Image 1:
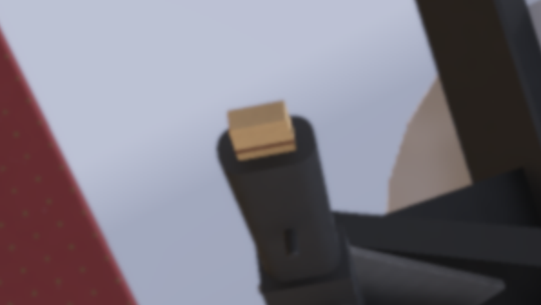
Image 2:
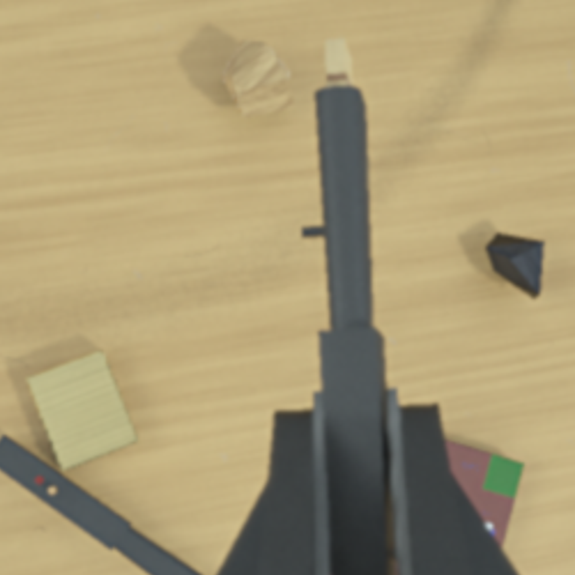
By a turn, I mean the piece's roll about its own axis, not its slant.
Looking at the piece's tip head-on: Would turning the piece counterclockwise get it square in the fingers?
Yes

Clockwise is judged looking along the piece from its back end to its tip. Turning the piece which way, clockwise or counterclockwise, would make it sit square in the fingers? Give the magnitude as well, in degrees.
7 degrees clockwise
